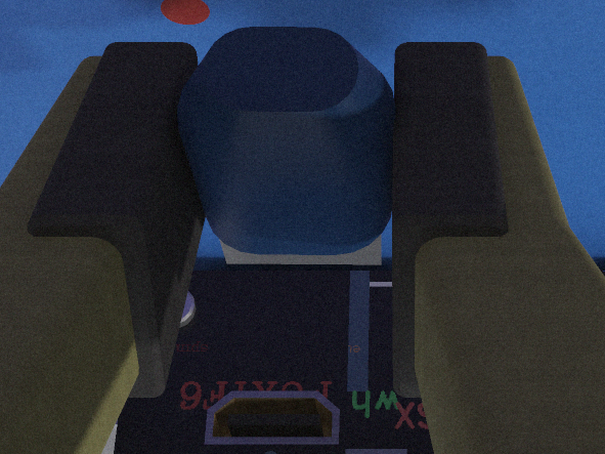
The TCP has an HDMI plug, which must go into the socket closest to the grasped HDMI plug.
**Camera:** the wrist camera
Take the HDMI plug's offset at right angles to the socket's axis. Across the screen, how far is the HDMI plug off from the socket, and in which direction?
7.0 mm to the right

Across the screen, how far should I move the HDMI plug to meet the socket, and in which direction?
7.0 mm to the left

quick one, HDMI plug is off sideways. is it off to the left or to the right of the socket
to the right

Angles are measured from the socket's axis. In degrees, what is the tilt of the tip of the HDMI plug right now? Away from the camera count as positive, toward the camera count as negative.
+4°

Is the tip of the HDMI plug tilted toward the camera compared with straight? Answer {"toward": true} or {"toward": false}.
{"toward": false}

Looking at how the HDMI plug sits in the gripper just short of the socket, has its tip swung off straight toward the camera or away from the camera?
Its tip has swung 4° away from the camera.
